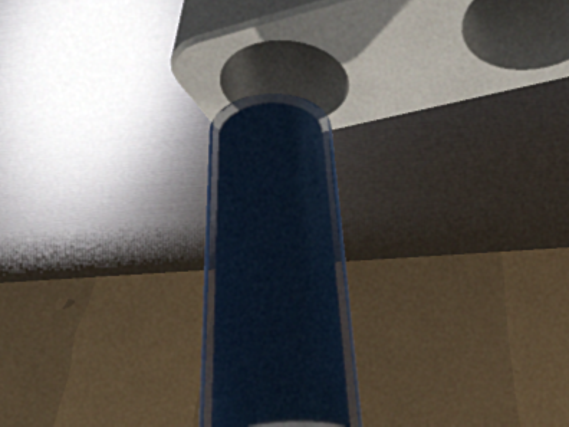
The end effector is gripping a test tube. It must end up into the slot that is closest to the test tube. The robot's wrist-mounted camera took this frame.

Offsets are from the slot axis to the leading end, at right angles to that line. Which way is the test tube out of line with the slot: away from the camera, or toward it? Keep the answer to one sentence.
It is out of line toward the camera.
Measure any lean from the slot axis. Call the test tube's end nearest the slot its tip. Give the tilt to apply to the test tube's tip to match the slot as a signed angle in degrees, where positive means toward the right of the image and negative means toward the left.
+5.7°
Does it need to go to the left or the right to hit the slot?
right
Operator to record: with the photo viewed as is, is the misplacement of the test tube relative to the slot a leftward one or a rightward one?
Leftward
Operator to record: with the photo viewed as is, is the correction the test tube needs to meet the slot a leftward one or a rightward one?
Rightward
